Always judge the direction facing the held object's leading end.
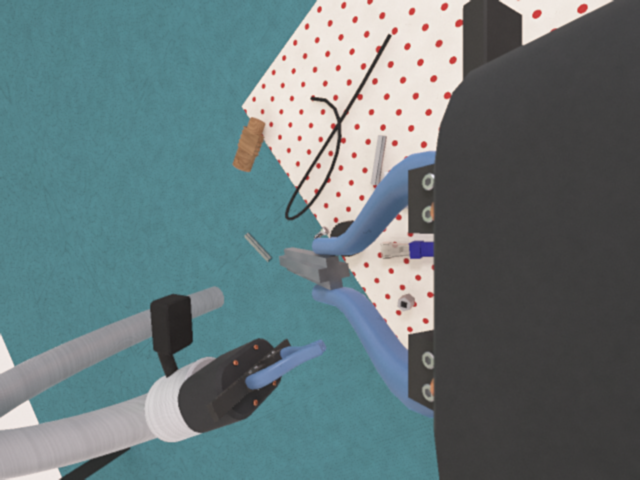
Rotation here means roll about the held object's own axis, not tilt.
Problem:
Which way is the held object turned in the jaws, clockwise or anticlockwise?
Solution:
Clockwise
